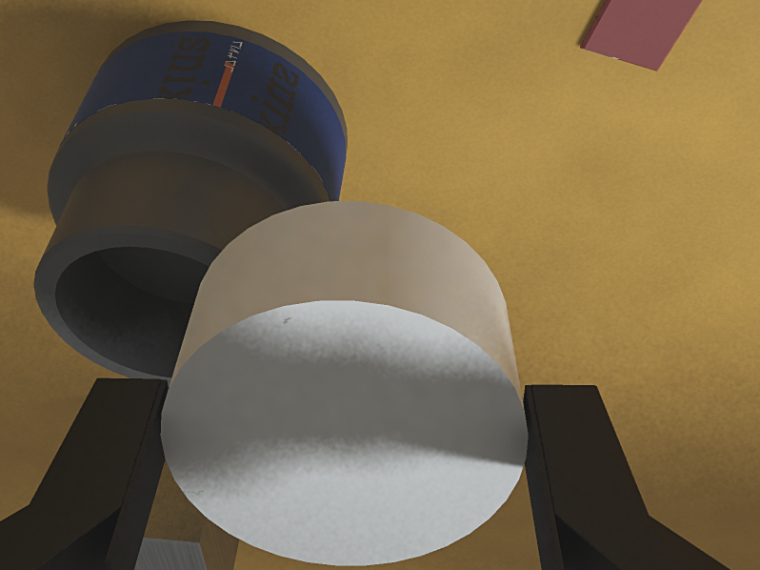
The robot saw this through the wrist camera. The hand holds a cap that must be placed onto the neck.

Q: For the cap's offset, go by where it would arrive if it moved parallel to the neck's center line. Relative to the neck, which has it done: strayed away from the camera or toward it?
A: toward
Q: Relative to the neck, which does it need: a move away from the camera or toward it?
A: away
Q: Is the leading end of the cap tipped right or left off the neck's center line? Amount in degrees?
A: 1° left
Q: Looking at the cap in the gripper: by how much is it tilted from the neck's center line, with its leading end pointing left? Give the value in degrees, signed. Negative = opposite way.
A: 1
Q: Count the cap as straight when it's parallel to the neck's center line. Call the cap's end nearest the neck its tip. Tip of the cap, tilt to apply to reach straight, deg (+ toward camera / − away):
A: 14°
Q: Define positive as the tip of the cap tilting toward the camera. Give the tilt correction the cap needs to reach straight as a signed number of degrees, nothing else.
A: 14
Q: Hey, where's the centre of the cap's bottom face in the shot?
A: [350, 334]
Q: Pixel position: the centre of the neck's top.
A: [158, 317]
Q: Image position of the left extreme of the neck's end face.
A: [37, 291]
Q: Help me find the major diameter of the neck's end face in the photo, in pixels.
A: 247
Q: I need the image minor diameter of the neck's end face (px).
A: 144
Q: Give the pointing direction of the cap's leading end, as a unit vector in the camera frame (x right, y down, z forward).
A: [0.02, -0.52, 0.85]
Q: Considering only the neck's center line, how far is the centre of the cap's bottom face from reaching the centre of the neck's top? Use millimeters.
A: 8 mm
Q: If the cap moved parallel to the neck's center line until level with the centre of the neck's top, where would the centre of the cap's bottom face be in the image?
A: [355, 299]
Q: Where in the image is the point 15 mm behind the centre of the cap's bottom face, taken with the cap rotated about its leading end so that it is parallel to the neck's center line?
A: [340, 413]
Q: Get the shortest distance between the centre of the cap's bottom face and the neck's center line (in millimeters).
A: 36
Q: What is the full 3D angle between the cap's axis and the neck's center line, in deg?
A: 14
